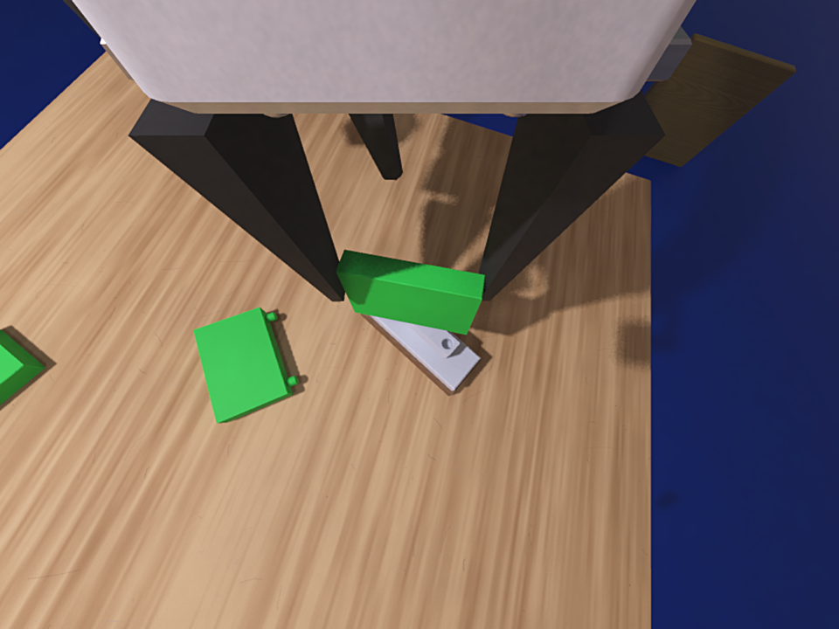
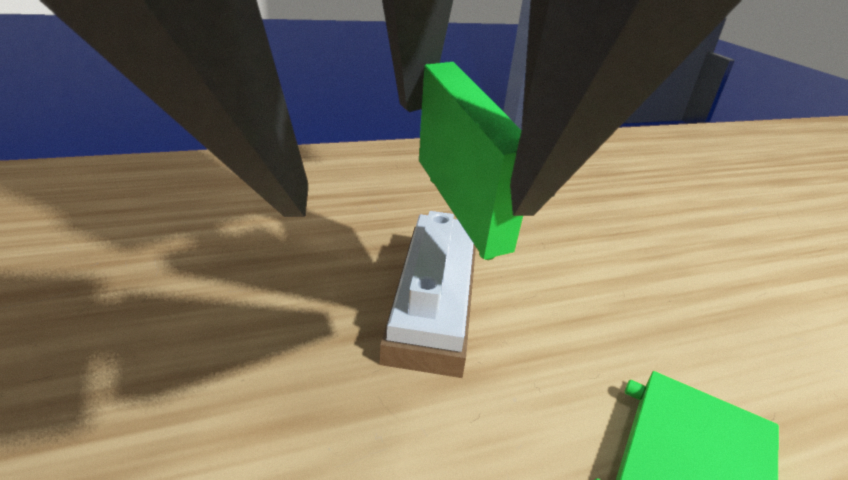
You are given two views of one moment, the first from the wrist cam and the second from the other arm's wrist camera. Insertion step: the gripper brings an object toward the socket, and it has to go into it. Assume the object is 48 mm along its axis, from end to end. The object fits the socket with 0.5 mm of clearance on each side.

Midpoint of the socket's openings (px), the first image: x=419, y=318
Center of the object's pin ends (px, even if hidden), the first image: x=412, y=318
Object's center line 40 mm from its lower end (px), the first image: x=410, y=282
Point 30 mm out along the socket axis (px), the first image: x=426, y=301
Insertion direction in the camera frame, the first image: [-0.11, 0.32, 0.94]
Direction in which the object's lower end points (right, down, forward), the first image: [0.00, 0.41, 0.91]
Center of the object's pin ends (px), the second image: x=459, y=215
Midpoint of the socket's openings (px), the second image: x=434, y=247
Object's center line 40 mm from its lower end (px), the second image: x=472, y=122
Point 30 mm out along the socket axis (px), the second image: x=441, y=181
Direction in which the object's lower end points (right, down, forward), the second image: [-0.06, 0.74, 0.67]
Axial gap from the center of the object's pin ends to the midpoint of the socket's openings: 16.9 mm
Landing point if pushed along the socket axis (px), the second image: x=454, y=251
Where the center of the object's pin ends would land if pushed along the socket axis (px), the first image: x=409, y=326
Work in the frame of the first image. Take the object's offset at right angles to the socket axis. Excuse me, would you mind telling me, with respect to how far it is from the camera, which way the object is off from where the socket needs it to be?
Too near the camera
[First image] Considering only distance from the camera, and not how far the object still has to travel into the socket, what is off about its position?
It is too close to the camera
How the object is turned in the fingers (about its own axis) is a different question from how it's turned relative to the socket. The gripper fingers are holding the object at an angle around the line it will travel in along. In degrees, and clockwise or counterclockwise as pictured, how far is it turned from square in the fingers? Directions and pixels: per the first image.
13 degrees, clockwise
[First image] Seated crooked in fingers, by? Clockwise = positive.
+13°
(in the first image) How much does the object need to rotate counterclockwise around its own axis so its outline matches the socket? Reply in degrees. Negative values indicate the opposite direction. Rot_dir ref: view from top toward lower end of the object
-29
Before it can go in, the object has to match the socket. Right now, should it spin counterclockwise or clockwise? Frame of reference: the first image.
clockwise
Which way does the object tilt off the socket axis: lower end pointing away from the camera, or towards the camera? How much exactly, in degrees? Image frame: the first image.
Towards, 4°
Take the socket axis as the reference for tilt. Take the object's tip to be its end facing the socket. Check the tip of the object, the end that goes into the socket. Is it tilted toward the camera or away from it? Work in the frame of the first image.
Toward the camera
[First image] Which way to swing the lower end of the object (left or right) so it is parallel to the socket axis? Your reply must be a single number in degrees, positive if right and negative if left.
-8
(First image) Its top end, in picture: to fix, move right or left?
right
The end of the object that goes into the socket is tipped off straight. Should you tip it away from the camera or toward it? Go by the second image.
toward
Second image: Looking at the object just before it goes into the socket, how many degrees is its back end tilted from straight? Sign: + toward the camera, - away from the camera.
+8°
